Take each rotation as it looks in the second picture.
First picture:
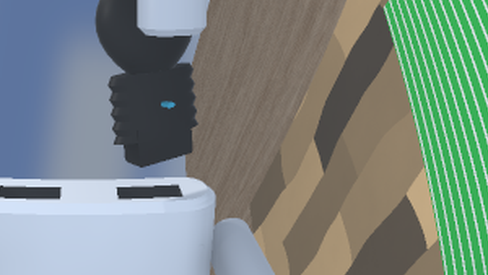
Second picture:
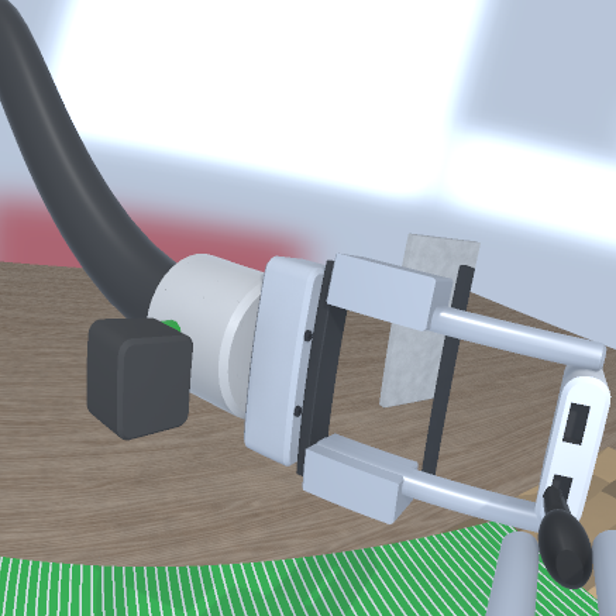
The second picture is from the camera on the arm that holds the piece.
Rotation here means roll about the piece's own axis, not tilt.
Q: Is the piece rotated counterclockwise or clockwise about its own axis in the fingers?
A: Counterclockwise
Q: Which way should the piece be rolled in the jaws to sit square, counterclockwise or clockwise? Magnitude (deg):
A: Clockwise, 14 deg
